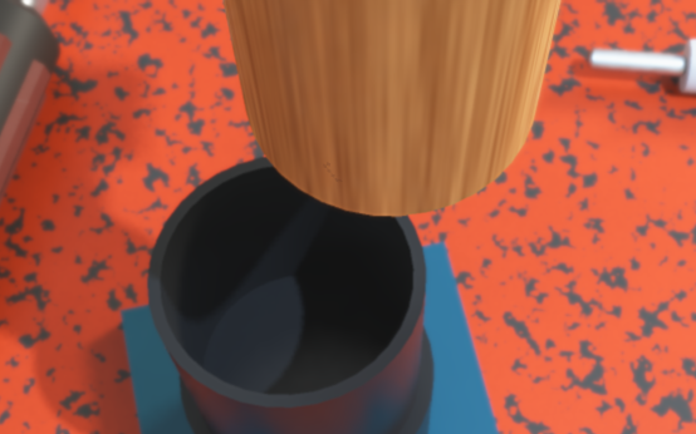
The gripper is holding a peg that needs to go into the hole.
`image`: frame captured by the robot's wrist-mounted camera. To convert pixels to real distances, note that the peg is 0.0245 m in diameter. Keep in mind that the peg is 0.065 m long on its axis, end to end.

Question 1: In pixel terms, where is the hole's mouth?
[287, 275]
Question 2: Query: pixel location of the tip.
[390, 100]
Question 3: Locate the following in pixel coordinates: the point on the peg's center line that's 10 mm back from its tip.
[391, 24]
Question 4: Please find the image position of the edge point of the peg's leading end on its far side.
[378, 2]
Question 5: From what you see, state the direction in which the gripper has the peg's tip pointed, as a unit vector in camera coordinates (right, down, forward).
[-0.01, 0.34, 0.94]
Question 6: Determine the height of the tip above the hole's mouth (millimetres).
33.2 mm
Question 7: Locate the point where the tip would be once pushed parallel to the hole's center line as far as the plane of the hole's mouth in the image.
[390, 269]
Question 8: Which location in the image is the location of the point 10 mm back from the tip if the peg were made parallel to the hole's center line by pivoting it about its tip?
[390, 24]
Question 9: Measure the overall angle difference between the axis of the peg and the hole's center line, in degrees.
0 degrees
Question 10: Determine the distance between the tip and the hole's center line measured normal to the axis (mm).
11.8 mm
